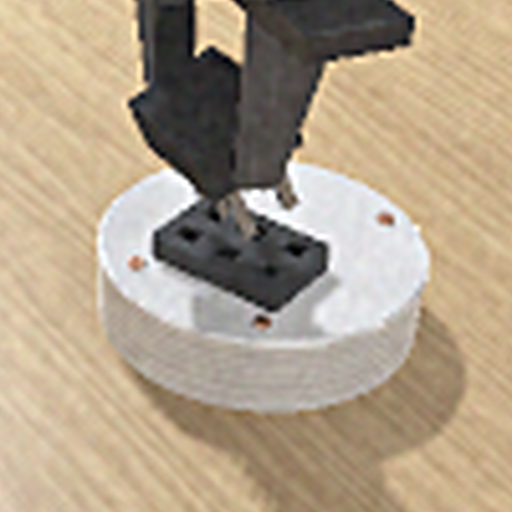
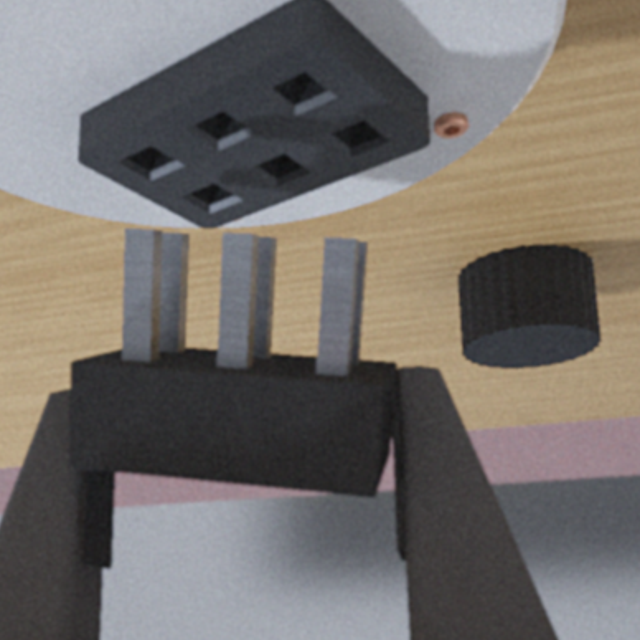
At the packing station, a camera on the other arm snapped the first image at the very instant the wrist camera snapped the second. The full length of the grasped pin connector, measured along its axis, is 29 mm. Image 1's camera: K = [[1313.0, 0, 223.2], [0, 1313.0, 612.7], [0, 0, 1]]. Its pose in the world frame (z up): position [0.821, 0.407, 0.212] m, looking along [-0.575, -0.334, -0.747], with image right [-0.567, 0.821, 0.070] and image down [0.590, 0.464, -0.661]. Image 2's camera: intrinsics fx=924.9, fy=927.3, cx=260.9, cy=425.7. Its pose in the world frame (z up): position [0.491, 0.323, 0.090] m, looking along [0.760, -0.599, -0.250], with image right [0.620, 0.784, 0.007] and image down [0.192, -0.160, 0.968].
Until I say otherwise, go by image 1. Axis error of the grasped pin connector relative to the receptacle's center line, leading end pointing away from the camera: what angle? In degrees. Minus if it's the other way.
6
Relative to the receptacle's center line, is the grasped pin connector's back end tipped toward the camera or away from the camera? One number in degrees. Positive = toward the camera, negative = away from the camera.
6
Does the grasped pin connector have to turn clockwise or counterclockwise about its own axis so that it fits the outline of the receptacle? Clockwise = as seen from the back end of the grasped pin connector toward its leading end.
Counterclockwise
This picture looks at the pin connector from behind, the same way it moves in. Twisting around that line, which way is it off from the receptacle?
Clockwise.
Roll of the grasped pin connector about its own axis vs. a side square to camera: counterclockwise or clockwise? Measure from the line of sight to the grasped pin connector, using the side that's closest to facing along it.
Counterclockwise
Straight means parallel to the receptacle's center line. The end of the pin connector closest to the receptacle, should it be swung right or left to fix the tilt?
It should be swung left.
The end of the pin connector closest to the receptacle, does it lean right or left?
It leans right.
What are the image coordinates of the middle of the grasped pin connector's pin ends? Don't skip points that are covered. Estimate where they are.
[245, 199]
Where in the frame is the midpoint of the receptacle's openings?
[242, 240]
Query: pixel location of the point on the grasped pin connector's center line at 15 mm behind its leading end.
[224, 148]
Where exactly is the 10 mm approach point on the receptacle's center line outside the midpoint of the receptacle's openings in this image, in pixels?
[245, 205]
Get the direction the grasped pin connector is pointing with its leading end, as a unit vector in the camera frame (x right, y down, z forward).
[0.35, 0.57, 0.74]
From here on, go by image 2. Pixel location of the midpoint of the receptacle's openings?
[251, 151]
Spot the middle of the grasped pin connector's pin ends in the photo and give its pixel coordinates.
[251, 235]
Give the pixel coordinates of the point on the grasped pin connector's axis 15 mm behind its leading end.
[246, 355]
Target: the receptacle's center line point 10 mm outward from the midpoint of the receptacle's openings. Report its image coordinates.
[251, 223]
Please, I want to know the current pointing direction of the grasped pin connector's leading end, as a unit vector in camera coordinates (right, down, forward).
[0.05, -0.98, -0.18]
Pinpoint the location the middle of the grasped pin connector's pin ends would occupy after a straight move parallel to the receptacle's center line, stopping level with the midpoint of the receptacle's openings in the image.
[251, 151]
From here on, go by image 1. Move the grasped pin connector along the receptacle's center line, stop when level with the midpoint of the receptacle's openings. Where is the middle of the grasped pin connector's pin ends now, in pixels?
[242, 240]
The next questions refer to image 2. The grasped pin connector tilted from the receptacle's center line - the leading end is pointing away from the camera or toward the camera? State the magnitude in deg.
25 degrees toward
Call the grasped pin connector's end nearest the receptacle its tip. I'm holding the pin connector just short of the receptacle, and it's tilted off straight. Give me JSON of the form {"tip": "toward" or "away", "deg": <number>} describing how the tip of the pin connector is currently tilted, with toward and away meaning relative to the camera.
{"tip": "toward", "deg": 25}
